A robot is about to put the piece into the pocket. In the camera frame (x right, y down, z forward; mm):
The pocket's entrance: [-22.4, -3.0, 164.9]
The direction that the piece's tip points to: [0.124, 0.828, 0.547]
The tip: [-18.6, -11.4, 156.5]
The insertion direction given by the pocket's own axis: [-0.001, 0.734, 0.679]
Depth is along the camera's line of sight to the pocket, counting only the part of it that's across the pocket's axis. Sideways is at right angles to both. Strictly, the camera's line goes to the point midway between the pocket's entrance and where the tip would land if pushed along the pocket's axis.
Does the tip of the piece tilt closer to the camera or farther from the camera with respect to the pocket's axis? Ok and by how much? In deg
10 deg closer
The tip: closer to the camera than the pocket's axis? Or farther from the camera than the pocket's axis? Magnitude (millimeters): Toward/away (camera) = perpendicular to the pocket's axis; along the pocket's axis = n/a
1.0 mm closer
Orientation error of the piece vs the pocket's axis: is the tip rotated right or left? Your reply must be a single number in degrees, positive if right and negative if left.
6
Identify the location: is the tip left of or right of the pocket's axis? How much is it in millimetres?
3.7 mm right
